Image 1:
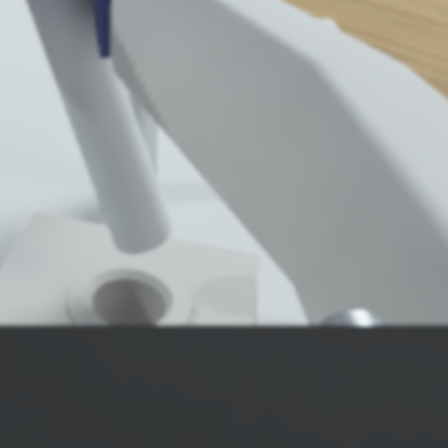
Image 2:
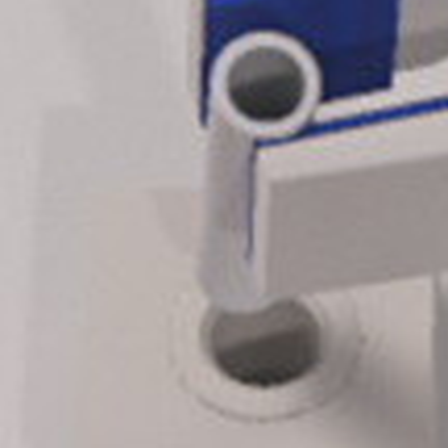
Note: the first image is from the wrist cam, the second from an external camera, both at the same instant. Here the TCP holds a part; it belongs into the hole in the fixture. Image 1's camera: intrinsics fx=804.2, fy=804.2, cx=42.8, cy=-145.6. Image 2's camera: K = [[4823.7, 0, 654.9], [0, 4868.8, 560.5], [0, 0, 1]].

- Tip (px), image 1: x=143, y=233
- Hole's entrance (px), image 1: x=128, y=297
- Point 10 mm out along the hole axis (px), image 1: x=129, y=250
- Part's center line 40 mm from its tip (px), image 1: x=77, y=50
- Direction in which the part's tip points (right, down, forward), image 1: [0.33, 0.94, 0.12]
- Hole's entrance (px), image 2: x=265, y=334
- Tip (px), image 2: x=242, y=265
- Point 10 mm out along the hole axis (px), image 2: x=261, y=292
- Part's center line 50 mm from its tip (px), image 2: x=257, y=152
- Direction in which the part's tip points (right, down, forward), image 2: [-0.12, 0.21, 0.97]
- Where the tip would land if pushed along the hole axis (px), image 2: x=247, y=320
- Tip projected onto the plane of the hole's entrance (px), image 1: x=142, y=291
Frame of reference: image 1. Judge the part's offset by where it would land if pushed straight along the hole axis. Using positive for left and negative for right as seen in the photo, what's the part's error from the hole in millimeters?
-2.6 mm
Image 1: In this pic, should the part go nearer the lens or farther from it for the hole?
Nearer
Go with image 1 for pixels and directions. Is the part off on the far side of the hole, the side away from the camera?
Yes
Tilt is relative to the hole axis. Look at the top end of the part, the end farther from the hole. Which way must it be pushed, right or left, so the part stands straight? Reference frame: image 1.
Right
